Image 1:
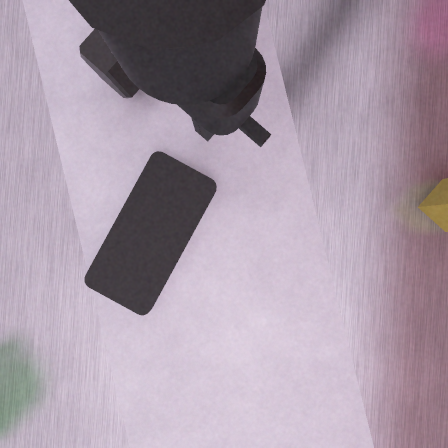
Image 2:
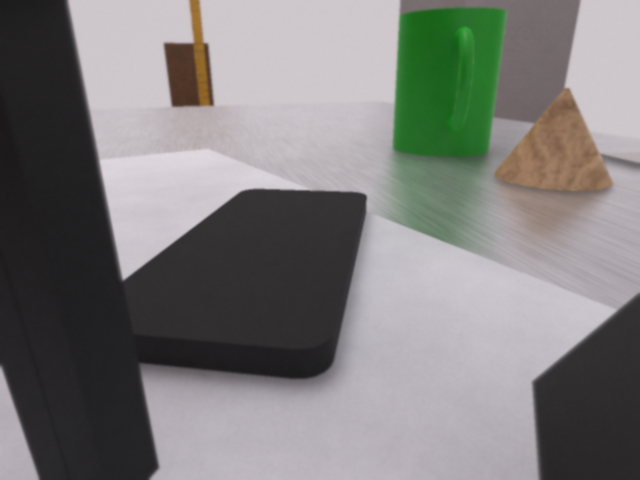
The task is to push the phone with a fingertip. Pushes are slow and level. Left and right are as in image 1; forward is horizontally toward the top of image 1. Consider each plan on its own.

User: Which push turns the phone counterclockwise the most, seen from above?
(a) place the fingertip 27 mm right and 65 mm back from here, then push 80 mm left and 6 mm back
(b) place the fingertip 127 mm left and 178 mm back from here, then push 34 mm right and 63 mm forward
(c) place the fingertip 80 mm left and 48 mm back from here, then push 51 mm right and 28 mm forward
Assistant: (a)

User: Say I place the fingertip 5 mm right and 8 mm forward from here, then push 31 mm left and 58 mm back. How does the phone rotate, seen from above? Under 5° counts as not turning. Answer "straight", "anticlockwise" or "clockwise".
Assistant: straight

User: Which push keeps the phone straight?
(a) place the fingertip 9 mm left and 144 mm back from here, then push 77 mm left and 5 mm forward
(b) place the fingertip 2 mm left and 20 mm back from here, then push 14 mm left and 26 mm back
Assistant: (b)

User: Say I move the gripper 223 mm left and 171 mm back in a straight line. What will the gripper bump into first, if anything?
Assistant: The phone
